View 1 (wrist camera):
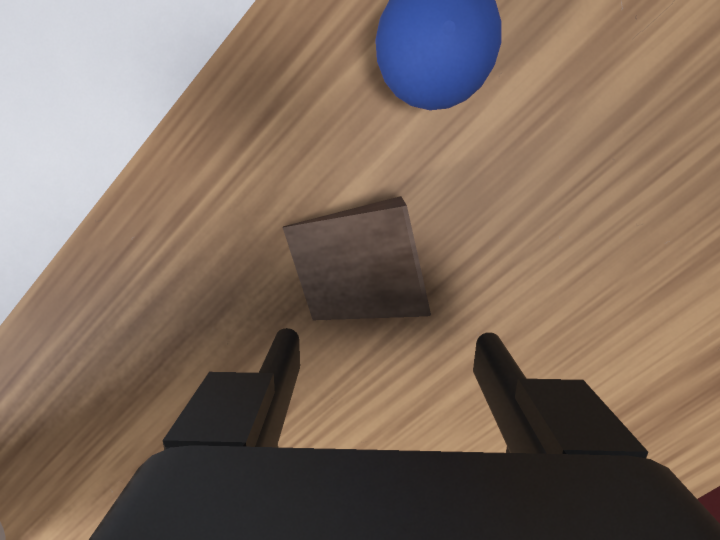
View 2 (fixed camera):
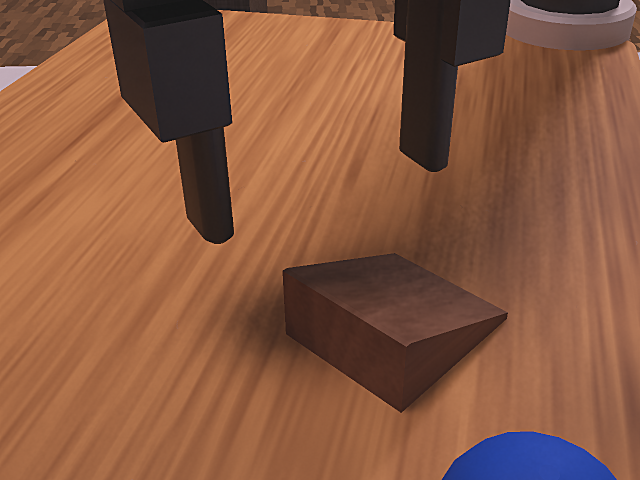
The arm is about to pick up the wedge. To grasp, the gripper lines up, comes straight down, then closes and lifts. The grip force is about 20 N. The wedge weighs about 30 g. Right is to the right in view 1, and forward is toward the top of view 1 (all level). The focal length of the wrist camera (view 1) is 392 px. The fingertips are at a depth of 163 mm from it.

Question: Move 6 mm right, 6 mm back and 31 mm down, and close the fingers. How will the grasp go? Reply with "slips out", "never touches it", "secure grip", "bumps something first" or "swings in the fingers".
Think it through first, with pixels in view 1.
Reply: Open fingertips: (323, 329) and (468, 332)
Their height above the table: 16 mm
Way in: clear.
The fingers overlap it by 6 mm from their tips.
They meet a corner or a slope.
That's too steep for friction to hold.
Answer: slips out

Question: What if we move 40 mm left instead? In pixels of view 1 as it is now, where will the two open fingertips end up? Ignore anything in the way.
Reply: (206, 349) and (378, 352)

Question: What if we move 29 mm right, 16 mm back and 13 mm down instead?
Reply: (370, 367) and (527, 370)
